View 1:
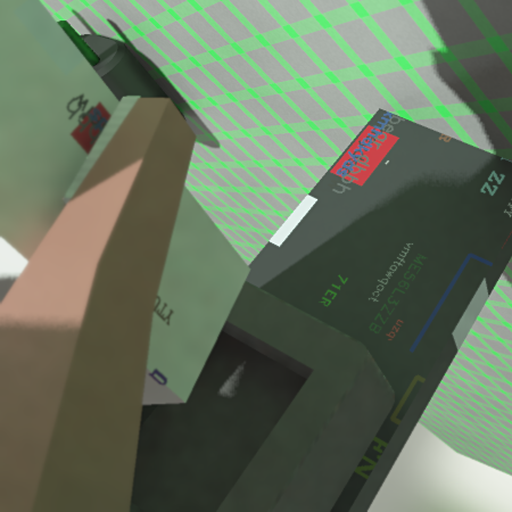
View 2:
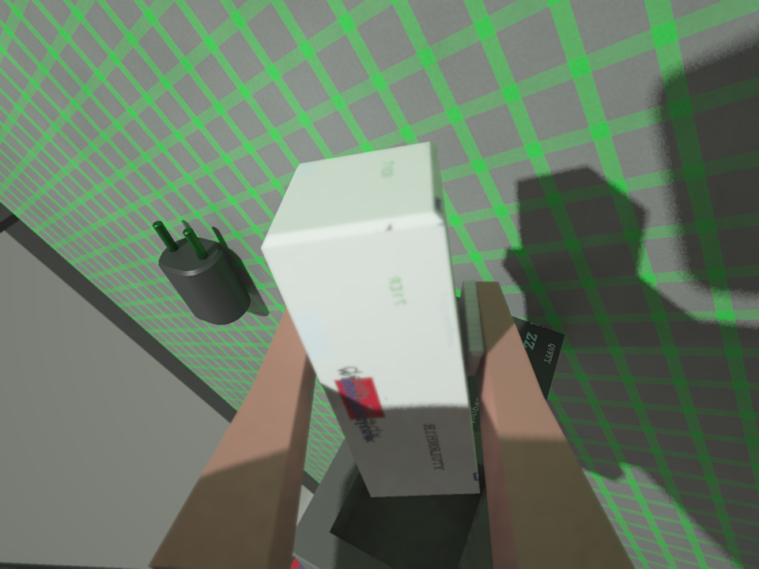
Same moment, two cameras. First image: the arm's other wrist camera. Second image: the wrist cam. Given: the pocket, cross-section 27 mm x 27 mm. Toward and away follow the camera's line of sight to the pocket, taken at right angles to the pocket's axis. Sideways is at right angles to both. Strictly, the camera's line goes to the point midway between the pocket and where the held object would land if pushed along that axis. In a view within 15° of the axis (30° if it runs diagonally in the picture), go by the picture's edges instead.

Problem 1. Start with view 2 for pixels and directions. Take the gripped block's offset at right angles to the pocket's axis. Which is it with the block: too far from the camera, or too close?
Too far from the camera, 5.7 mm.
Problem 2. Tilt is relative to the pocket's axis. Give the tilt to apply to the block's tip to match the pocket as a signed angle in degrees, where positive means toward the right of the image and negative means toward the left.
-13°
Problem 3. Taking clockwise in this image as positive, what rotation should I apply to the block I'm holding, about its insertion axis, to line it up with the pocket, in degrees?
+24°
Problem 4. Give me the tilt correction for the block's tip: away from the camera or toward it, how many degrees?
Away from the camera, 9°
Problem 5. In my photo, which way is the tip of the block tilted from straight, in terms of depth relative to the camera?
Toward the camera
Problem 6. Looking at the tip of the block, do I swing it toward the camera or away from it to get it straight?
Away
